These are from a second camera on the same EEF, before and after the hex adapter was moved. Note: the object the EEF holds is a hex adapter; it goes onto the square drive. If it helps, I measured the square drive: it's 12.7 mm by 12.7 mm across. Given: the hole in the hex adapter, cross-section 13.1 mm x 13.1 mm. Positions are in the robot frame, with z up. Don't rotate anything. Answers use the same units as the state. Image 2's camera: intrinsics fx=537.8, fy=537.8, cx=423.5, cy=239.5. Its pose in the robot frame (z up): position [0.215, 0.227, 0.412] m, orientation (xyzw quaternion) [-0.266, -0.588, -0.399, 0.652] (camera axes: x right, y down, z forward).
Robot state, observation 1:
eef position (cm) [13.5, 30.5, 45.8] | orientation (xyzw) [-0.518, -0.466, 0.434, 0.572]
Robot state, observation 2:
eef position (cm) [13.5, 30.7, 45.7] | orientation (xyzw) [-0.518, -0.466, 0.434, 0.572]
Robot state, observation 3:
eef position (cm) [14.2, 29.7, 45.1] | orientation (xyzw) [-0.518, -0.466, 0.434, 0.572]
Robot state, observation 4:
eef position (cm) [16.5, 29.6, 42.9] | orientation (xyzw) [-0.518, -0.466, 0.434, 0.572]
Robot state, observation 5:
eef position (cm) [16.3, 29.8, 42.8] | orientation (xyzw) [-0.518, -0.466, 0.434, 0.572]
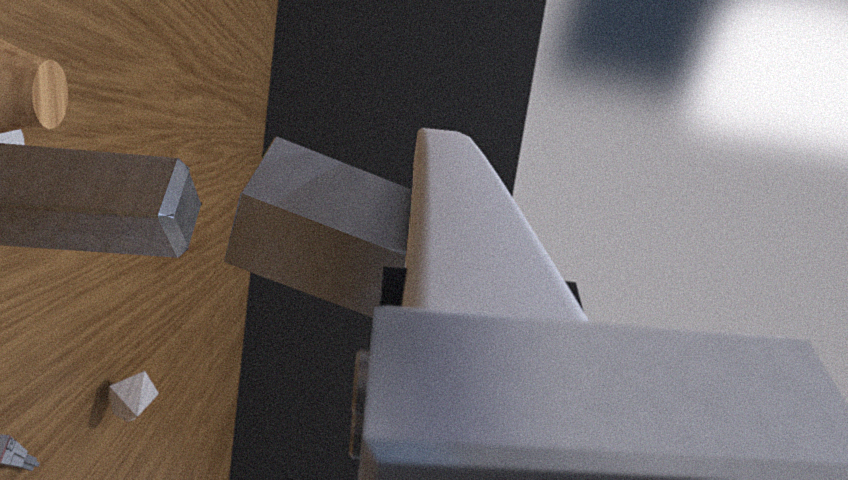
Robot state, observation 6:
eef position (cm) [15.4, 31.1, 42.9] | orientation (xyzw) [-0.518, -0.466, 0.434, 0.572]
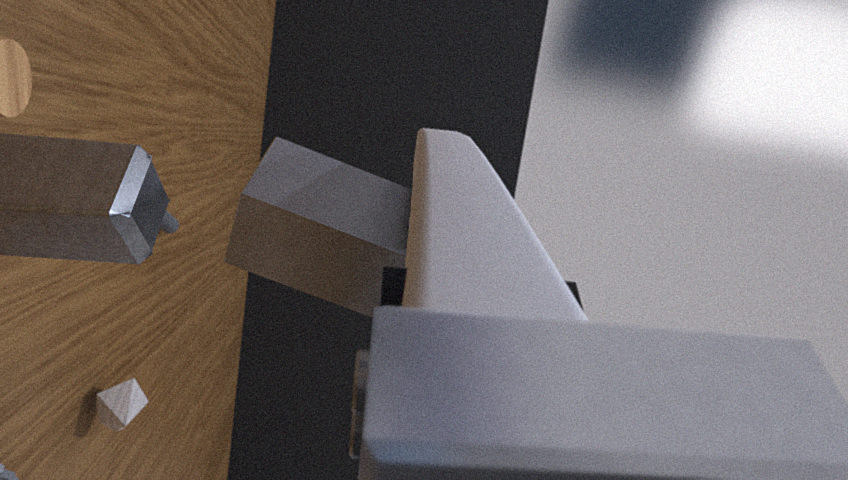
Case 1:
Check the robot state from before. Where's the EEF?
[15.4, 31.1, 42.9]
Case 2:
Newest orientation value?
[-0.518, -0.466, 0.434, 0.572]
